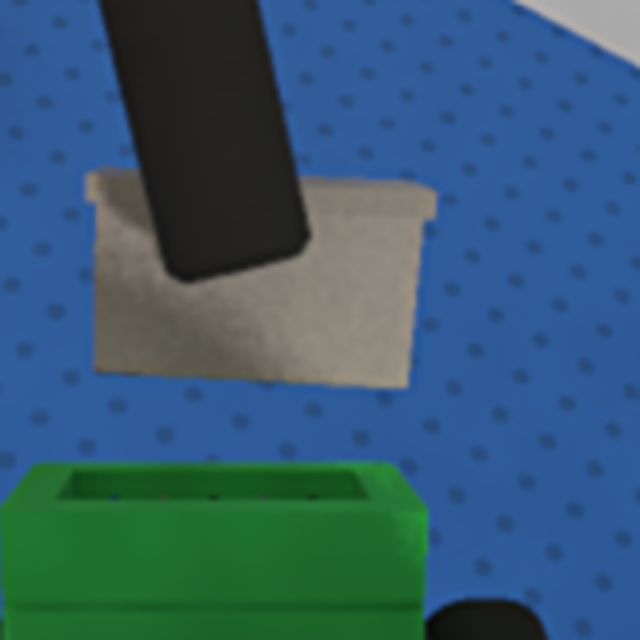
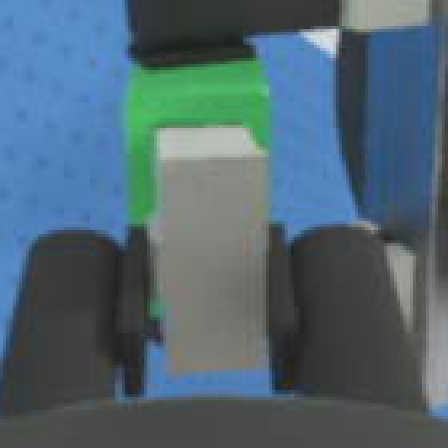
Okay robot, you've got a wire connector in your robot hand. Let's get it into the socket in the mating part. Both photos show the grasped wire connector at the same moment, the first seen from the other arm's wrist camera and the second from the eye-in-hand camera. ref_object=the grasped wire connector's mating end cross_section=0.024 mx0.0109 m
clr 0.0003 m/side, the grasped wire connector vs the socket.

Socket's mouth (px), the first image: (213, 484)
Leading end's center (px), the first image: (249, 366)
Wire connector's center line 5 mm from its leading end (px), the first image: (252, 305)
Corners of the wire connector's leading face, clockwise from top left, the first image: (108, 345), (388, 359), (407, 389), (92, 374)
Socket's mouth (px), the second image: (199, 209)
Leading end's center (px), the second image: (200, 219)
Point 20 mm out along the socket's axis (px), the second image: (200, 278)
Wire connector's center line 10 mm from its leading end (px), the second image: (209, 251)
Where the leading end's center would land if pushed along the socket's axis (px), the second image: (200, 189)
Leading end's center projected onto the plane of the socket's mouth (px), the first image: (248, 485)
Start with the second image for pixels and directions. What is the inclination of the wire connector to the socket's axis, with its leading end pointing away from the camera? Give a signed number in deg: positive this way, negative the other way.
+3
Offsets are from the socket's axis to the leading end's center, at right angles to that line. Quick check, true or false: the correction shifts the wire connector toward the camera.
False
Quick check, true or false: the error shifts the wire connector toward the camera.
True
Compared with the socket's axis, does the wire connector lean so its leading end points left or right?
Left
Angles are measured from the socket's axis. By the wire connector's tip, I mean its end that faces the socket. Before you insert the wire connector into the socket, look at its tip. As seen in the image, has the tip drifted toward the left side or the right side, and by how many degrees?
The left side, 6 degrees
